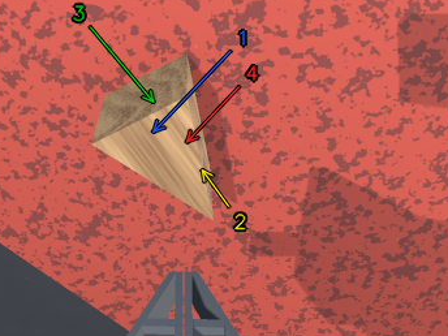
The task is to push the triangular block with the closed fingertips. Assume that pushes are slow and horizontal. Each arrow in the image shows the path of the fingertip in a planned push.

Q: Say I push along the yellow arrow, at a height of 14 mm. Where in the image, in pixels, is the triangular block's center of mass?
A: (166, 130)

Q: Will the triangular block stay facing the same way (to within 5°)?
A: Yes.
